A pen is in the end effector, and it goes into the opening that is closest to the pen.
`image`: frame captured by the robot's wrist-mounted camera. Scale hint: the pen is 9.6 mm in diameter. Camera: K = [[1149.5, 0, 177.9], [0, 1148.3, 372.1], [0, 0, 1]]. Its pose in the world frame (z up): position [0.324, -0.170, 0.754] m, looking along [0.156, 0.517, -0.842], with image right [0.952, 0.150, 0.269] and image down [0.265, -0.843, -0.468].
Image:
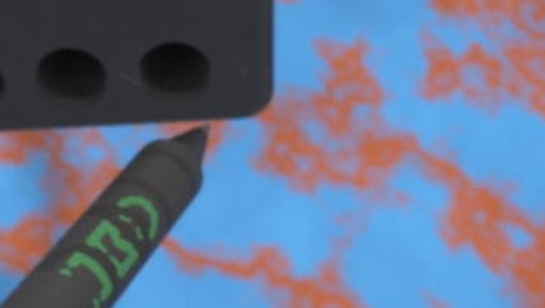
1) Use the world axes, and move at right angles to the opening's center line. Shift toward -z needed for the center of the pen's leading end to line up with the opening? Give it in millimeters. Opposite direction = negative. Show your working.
Move to the right ≈ -4.7 mm, along [0.94, 0.16, 0.29]
Move away from the viewer ≈ 1.0 mm, along [0.32, -0.14, -0.94]
z: -4.7 × 0.29 + 1.0 × -0.94 = -2.3 mm
=> +2.3
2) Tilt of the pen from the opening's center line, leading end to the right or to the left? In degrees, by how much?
20° right
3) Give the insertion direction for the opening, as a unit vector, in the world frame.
[-0.11, 0.98, -0.19]
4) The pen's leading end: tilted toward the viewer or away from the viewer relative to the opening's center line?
Away
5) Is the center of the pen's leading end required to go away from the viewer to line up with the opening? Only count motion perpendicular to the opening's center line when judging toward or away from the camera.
Yes
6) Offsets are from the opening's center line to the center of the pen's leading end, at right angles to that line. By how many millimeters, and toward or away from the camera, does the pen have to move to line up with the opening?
1.0 mm away from the camera.
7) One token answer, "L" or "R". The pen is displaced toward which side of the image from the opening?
R
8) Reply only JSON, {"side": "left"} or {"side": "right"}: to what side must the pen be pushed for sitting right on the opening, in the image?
{"side": "left"}
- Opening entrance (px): (174, 73)
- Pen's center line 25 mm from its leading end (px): (144, 201)
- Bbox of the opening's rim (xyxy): [137, 41, 211, 104]
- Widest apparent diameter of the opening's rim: 74 px
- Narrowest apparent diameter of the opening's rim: 62 px
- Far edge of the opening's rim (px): (175, 104)
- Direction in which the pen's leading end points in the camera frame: [0.34, -0.55, 0.76]
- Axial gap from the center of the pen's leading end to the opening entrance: 14.2 mm
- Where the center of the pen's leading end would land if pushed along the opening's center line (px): (205, 67)
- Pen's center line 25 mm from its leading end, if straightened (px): (211, 246)
